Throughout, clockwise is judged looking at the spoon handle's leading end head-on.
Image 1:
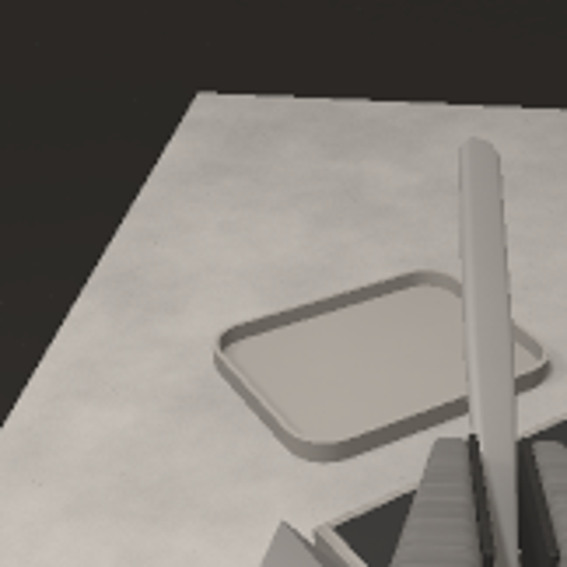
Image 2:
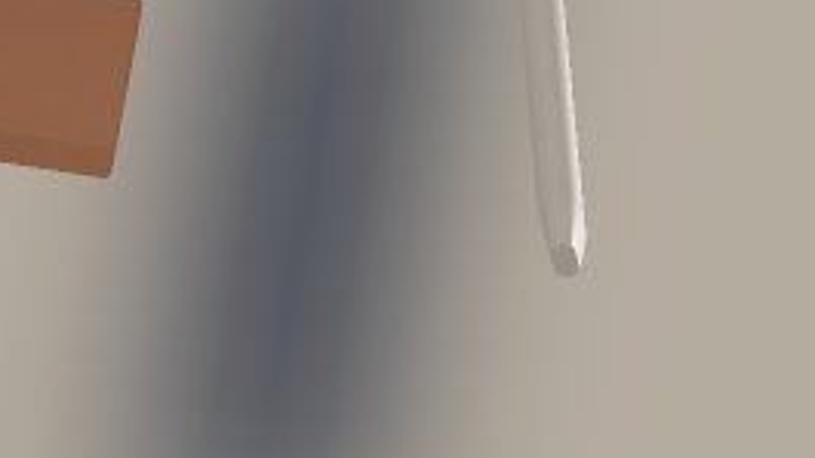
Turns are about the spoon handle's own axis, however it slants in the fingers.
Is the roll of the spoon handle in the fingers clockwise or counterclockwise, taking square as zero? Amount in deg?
Counterclockwise, 16.7 degrees
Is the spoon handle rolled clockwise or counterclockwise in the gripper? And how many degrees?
Counterclockwise, 16.7 degrees
